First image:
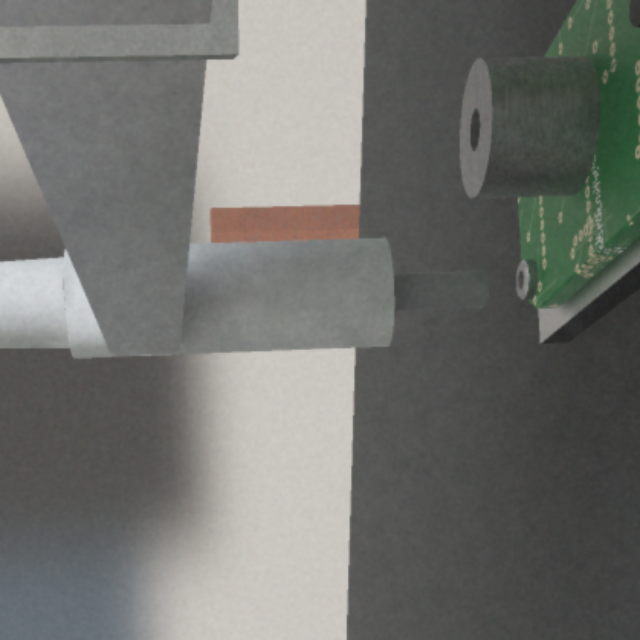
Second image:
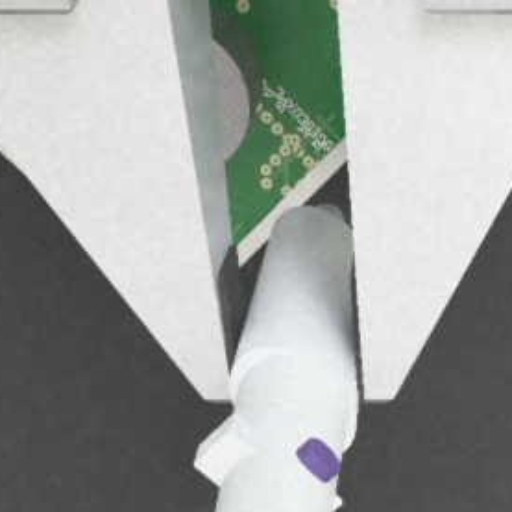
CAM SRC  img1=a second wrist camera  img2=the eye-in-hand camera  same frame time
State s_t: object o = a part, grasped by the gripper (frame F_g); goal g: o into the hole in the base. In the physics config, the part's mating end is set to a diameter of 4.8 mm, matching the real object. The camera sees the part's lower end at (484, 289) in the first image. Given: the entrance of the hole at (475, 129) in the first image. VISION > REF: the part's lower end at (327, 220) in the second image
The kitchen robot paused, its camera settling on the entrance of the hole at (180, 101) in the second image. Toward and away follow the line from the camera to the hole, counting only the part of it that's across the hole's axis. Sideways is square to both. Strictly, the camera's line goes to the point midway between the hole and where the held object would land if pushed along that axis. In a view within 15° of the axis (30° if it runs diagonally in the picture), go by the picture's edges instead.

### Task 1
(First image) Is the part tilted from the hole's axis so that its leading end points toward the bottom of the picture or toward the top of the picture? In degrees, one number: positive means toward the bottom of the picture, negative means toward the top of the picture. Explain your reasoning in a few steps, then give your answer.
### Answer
Leading end at (484, 289)
50 mm back along its center line: (110, 301)
If it were straight, that would be at (111, 300)
The difference has a component of 1.1 px toward the bottom of the picture
At about 7.81 px/mm, that's 1.1 / 7.81 = 0.1 mm
Its rear end leans asin(0.1 / 50) = 0° that way
=> 0

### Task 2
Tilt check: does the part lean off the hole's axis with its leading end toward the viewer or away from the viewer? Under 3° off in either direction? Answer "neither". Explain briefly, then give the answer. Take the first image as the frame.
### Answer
If it were straight, the part would be seen about 75° from end-on
It's seen about 74° from end-on
Its rear end leans 75 - 74 = 1° toward the viewer, so its leading end points away from the viewer
=> neither

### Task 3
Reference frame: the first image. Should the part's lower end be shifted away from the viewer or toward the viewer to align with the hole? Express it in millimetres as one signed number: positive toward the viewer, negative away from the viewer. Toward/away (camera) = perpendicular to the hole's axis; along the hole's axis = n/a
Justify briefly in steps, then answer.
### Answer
The first image: leading end at (484, 289), hole at (475, 129)
The second image: leading end at (327, 220), hole at (180, 101)
Let g be the gap along the axis, d the offset away from the first image's camera, and s the offset downward in the first image
s ≈ 20.7 mm
In the first image it looks -2.4 mm out along the axis: 0.97 g + 0.24 d - 0.02 s = -2.4
In the second image it looks -0.1 mm out along the axis: 0.32 g + 0.83 d + 0.45 s = -0.1
Solving: g = 0.8 mm, d = -11.7 mm
=> -11.7

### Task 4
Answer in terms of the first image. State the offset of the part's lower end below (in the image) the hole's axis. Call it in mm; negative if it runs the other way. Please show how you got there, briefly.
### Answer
Leading end at (484, 289), hole at (475, 129)
Gap along the axis ≈ 0.8 mm
Pushed straight in, it lands at (490, 288)
Its miss has a component of 159.6 px toward the bottom of the picture
Scale that way ≈ 7.72 px/mm
Offset = 159.6 / 7.72 = 20.7 mm
=> +20.7
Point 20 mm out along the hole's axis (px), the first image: (332, 133)
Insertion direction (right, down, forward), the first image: [1.00, -0.04, 0.05]
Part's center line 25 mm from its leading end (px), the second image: (314, 291)
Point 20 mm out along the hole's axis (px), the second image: (149, 147)
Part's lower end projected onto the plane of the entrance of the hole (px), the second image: (328, 218)

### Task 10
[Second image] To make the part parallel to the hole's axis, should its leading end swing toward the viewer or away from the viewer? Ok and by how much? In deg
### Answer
1° toward

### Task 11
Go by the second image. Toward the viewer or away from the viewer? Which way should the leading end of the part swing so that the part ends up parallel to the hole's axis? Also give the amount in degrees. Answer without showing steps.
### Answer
1° toward
